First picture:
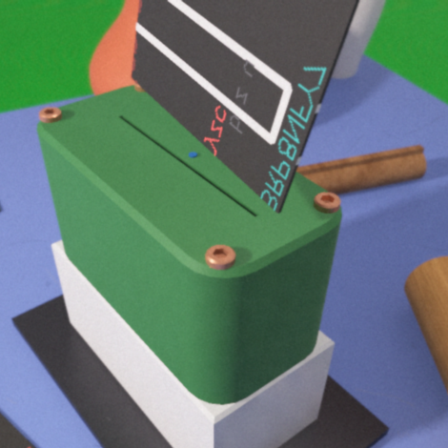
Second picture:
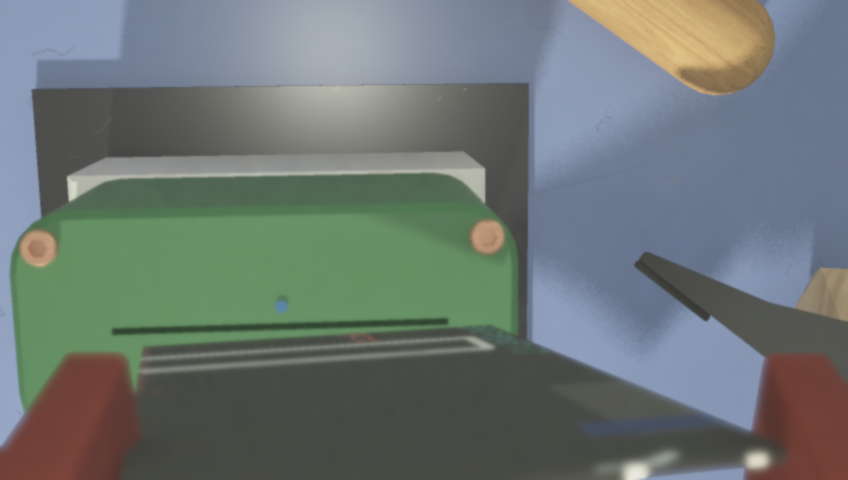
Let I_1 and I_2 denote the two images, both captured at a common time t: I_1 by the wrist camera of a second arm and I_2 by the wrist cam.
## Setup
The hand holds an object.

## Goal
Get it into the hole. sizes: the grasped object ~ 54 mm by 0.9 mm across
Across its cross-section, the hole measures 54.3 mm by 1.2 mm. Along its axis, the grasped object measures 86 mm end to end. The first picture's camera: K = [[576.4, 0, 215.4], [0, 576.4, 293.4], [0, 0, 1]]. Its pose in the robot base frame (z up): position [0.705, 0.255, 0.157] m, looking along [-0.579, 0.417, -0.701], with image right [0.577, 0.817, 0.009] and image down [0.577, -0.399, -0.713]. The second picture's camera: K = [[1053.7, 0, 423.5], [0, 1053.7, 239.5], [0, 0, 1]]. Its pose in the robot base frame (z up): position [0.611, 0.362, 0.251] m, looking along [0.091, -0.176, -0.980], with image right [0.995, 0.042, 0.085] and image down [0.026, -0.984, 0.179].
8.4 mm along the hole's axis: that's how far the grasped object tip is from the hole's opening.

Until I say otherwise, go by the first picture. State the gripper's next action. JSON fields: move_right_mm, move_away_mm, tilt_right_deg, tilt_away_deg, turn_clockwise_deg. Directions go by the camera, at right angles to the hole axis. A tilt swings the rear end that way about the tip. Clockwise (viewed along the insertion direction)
{"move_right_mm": -4.1, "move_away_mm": 5.3, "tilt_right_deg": -11, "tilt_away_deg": 3, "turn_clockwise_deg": 0}
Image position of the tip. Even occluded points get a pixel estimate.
[198, 139]
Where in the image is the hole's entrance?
[181, 160]
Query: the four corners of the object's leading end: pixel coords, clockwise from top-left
[133, 81], [137, 81], [276, 209], [272, 210]
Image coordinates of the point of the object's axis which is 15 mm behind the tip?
[212, 75]
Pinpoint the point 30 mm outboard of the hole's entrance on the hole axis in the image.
[176, 27]
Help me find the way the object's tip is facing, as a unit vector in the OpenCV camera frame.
[-0.21, 0.67, 0.71]
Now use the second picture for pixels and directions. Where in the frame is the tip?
[323, 337]
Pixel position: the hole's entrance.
[282, 326]
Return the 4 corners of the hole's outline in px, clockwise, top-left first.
[118, 327], [441, 318], [441, 325], [118, 335]
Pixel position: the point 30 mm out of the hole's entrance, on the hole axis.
[271, 384]
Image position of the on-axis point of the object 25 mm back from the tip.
[349, 363]
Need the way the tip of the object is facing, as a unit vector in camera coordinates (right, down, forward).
[-0.23, -0.04, 0.97]
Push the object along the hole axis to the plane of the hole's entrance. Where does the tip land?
[323, 324]
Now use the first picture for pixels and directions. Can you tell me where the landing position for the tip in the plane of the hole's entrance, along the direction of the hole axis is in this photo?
[199, 172]
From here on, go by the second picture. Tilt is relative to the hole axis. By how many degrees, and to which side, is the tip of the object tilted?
8.7° to the left
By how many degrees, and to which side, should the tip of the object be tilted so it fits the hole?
8.7° to the right
